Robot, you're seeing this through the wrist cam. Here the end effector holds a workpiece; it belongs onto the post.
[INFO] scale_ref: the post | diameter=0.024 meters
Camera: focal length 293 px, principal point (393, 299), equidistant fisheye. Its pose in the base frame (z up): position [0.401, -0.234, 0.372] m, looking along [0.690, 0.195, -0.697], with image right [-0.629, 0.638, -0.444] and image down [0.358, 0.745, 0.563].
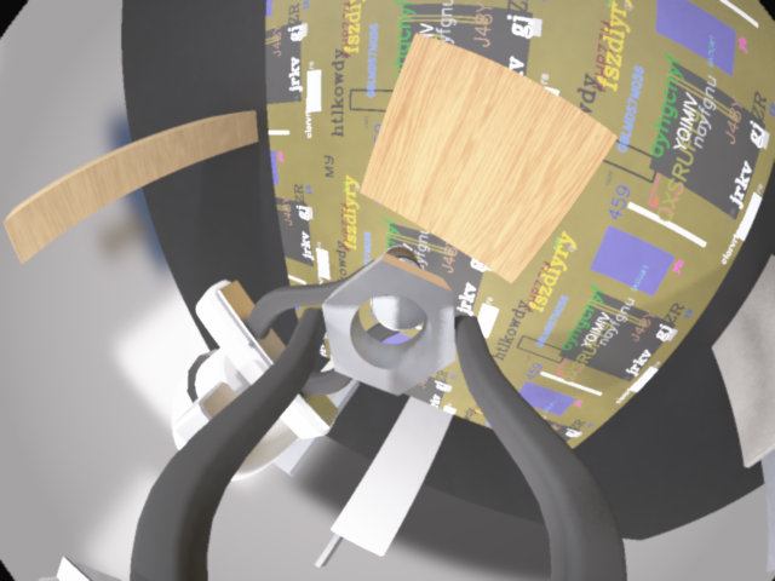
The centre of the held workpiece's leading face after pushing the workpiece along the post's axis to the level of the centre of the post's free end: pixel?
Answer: (392, 311)

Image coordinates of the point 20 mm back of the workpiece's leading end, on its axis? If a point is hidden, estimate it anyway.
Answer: (390, 333)

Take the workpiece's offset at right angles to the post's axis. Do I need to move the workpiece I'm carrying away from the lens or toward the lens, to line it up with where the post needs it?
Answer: I need to move it toward the lens.

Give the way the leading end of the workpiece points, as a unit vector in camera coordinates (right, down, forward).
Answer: [0.02, -0.26, 0.97]

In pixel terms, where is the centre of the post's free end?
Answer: (402, 302)

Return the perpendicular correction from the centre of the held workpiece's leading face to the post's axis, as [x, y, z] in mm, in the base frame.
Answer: [-4.1, -0.2, -2.8]

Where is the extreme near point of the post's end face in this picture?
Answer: (401, 273)

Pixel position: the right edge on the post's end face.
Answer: (431, 301)

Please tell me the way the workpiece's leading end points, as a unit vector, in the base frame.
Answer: [0.56, 0.01, -0.83]

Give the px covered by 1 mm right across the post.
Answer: 2.7

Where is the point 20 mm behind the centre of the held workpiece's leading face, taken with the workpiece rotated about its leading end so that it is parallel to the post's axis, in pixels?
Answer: (391, 333)

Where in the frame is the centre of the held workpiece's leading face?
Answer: (392, 313)

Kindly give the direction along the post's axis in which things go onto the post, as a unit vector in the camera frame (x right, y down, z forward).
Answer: [0.01, -0.26, 0.97]

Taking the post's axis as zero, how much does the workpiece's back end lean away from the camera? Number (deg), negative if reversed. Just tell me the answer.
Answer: -0.1

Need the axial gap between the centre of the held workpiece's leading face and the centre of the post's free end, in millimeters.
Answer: 2.6 mm
